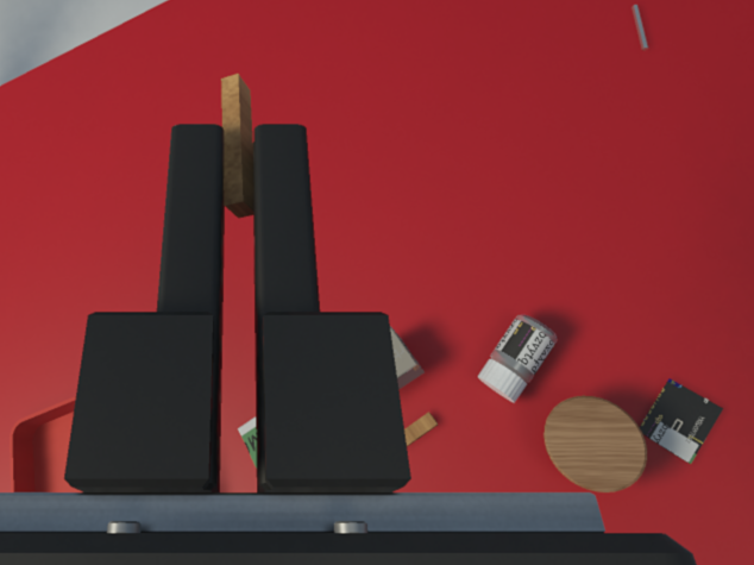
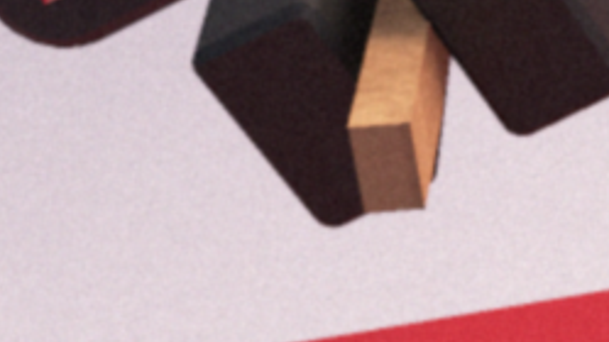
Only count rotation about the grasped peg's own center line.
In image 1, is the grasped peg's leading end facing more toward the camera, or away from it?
away
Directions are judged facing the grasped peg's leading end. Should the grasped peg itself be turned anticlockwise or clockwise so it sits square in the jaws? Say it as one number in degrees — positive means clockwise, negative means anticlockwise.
-24
